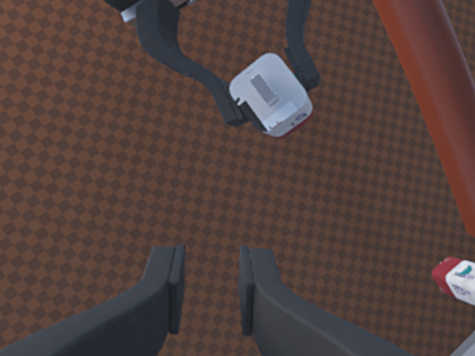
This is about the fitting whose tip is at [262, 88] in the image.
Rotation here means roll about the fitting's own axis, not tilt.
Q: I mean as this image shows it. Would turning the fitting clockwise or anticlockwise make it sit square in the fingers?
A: clockwise
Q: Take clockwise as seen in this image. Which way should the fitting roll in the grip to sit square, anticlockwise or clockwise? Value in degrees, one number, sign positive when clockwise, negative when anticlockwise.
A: 11
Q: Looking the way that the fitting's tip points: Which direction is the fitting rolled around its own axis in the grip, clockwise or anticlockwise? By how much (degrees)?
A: 11° clockwise
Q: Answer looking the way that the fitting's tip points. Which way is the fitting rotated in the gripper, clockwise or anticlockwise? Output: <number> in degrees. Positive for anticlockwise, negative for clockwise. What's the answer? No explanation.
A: -11
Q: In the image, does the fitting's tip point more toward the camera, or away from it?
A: toward
